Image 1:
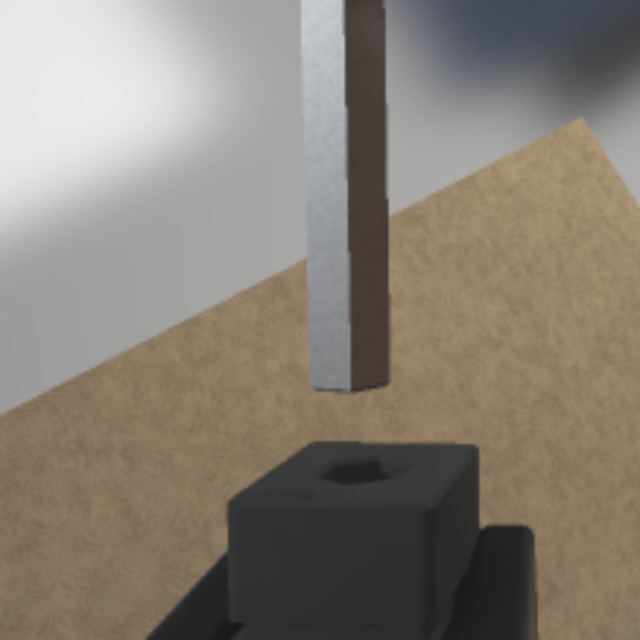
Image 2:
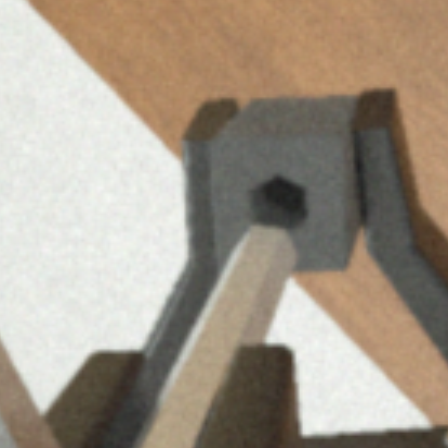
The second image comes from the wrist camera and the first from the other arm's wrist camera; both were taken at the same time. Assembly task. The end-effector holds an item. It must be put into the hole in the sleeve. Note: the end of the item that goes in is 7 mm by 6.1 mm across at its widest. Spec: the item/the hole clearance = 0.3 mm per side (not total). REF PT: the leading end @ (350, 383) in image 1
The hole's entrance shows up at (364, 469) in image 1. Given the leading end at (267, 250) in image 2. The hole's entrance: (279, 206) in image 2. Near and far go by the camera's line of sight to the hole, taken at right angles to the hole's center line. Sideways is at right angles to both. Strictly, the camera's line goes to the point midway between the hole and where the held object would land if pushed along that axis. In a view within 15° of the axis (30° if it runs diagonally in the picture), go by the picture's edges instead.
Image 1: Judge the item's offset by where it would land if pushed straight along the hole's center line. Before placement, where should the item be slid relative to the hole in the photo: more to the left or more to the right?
It should be slid more to the right.
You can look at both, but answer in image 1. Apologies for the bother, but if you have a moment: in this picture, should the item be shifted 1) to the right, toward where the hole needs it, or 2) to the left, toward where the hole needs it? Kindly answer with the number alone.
1
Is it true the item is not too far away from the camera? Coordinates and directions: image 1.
Yes
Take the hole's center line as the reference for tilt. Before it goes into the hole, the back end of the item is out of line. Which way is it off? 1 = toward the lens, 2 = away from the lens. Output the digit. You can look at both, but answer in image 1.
1
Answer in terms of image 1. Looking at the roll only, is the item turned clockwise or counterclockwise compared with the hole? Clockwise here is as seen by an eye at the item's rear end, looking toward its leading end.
Counterclockwise
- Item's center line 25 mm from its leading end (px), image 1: (344, 70)
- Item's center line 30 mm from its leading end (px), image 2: (205, 389)
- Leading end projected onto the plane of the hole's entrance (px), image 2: (279, 227)
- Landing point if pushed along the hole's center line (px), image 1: (352, 479)
